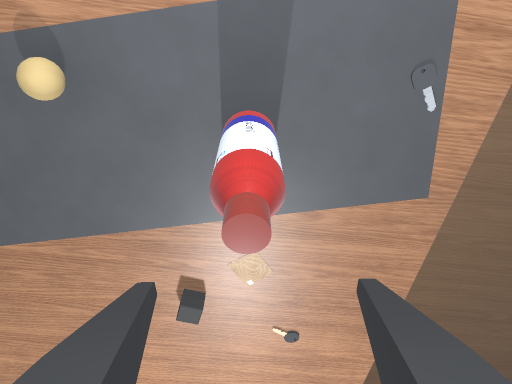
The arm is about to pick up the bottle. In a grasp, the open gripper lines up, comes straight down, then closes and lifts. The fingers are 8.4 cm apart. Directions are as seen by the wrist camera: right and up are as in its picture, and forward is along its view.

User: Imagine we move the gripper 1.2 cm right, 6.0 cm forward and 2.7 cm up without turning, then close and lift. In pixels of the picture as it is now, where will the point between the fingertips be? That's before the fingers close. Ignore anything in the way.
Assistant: (275, 211)

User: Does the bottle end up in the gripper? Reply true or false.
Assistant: true
